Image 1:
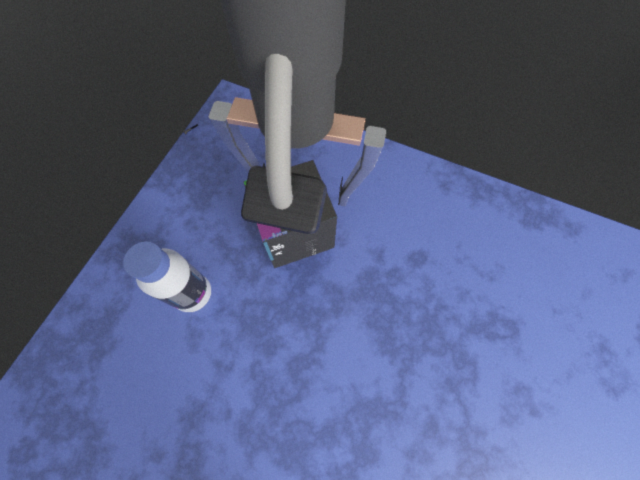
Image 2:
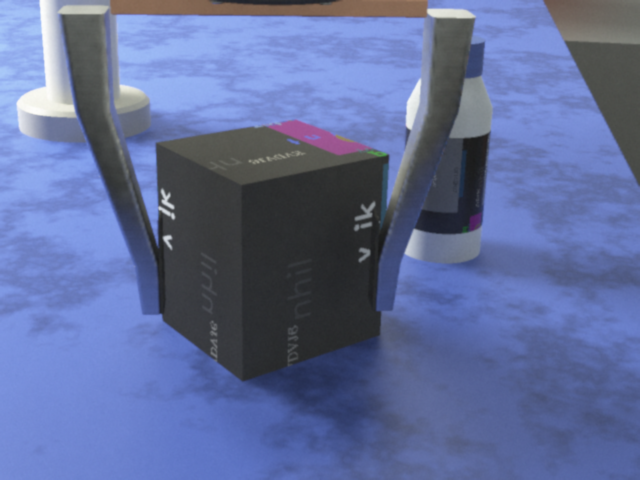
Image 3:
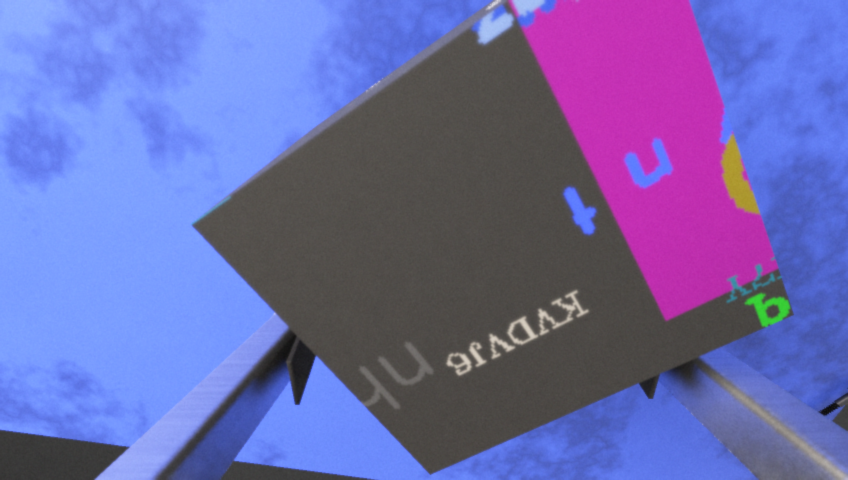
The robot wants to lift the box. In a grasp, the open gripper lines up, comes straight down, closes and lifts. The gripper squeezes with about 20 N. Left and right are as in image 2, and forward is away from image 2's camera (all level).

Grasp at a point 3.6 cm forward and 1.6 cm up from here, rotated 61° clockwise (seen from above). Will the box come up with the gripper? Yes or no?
Yes
